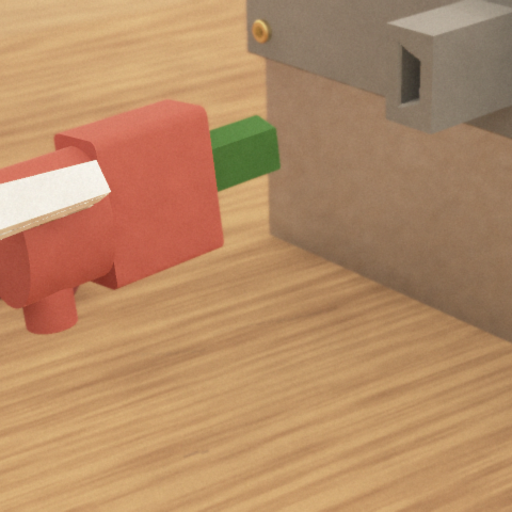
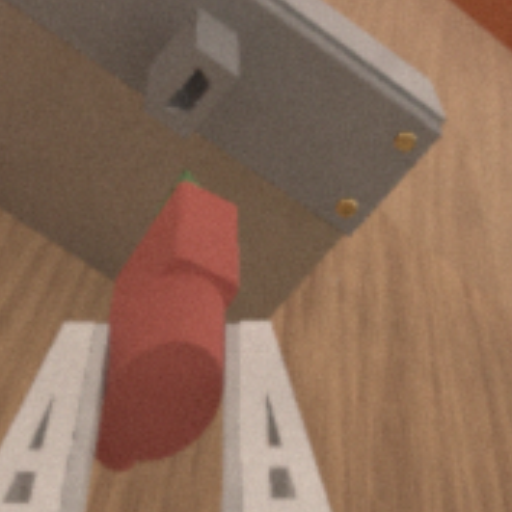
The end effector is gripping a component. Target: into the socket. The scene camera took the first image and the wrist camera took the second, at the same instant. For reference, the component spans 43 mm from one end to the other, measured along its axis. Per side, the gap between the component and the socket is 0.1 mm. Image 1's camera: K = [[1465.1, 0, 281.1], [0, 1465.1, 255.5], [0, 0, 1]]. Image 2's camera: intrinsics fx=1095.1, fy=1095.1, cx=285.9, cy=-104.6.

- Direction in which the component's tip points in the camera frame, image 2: [-0.04, -0.27, 0.96]
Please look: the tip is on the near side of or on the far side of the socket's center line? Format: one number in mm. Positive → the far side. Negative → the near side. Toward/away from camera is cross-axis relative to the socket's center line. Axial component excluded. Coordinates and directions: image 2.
2.9
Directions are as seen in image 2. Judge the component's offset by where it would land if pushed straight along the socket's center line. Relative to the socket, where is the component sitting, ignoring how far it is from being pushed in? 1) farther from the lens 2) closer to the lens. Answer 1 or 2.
1
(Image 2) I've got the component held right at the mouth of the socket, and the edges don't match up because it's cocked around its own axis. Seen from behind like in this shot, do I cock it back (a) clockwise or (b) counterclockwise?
a
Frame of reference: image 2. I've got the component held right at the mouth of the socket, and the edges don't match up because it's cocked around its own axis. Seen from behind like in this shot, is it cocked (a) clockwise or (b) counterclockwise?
b
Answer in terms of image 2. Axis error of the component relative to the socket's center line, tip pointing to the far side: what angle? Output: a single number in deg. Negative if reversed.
-1
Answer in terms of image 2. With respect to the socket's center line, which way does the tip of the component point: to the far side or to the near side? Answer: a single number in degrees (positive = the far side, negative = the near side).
-1
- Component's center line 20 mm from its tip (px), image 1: [154, 187]
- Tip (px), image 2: [180, 194]
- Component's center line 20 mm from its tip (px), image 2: [173, 275]
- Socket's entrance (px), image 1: [408, 78]
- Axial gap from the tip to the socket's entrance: 28.7 mm
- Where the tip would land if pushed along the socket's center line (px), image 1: [414, 97]
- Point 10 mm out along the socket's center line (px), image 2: [188, 120]
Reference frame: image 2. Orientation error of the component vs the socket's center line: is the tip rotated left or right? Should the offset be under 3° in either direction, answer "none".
none
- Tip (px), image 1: [270, 146]
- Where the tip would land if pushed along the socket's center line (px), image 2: [187, 108]
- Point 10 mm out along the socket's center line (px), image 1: [361, 94]
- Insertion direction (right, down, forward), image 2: [-0.05, -0.26, 0.96]
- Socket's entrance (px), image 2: [190, 94]
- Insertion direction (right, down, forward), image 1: [0.74, -0.30, 0.60]
